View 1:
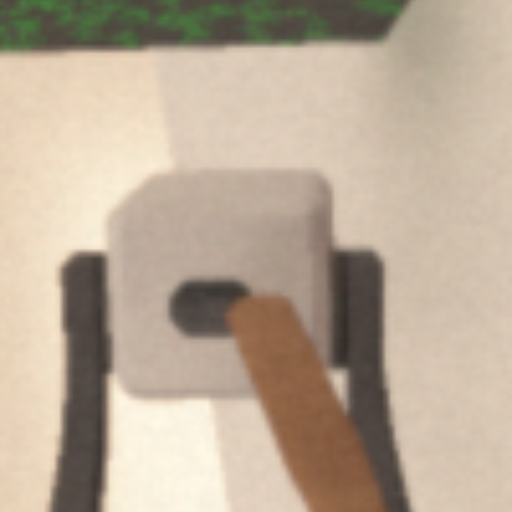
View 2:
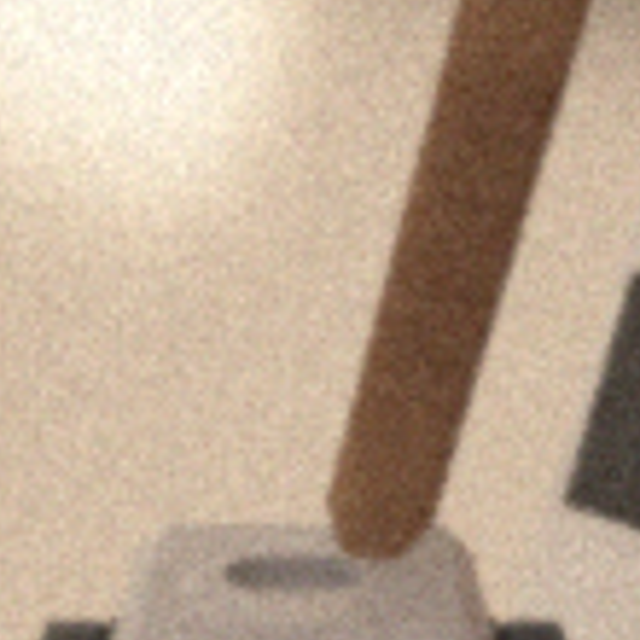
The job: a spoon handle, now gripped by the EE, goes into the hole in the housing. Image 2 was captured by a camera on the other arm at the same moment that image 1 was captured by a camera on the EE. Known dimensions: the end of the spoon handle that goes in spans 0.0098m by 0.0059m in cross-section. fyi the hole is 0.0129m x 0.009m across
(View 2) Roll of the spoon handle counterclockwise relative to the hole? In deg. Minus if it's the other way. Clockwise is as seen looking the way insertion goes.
4
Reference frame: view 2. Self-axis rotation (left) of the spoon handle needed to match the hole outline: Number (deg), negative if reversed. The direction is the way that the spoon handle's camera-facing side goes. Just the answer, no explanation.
4
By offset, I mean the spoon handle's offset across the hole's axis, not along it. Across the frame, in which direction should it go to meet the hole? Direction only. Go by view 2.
left
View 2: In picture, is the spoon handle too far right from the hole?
Yes
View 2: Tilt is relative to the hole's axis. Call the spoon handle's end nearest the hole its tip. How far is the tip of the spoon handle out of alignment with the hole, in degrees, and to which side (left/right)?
13 degrees, left
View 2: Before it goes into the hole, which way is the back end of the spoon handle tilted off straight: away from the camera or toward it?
The back end is tilted 11° toward the camera.
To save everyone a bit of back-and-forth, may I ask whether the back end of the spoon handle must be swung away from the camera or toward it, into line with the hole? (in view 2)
Away
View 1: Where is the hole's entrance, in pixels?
(212, 308)
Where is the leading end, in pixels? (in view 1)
(257, 306)
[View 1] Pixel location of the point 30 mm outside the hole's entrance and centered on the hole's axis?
(191, 351)
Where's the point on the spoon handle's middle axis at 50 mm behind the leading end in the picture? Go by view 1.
(325, 459)
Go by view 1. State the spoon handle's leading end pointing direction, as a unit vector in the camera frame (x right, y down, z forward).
[-0.22, -0.47, 0.85]
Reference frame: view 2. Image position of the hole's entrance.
(294, 572)
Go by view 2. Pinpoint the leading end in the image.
(369, 549)
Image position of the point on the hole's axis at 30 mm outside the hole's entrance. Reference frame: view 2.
(293, 235)
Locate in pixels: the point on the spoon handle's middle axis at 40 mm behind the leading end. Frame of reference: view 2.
(491, 122)
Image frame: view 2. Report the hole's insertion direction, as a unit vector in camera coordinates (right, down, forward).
[0.00, 0.92, 0.39]
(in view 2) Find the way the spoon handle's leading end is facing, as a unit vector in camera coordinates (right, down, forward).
[-0.22, 0.80, 0.55]
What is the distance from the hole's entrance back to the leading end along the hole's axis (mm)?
1.9 mm
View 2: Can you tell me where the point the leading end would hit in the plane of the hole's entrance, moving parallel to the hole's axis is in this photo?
(368, 569)
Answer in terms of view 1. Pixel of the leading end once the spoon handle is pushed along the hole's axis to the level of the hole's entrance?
(258, 303)
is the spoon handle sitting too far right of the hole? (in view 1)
yes
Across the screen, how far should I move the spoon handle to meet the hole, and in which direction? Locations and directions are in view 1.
6.7 mm to the left
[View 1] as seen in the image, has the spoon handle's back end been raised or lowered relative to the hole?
it's been lowered.
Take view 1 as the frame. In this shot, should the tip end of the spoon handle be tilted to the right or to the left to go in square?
It should be tilted to the right.
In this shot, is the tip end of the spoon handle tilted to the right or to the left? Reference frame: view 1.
It's tilted to the left.
